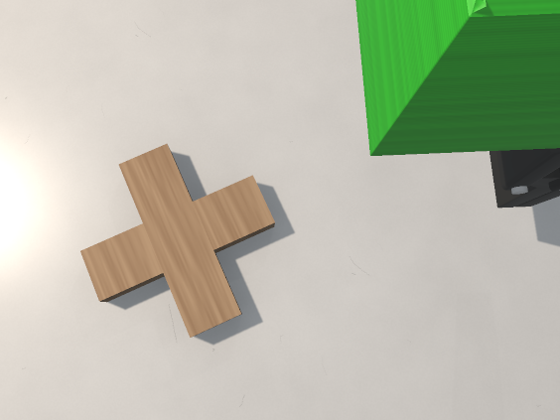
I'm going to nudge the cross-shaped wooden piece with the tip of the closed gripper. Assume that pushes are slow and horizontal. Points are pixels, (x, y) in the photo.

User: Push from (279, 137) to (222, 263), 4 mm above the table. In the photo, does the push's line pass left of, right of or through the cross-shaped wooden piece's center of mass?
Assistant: Right of it

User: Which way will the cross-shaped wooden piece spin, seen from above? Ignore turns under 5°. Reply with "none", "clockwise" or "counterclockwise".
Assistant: clockwise
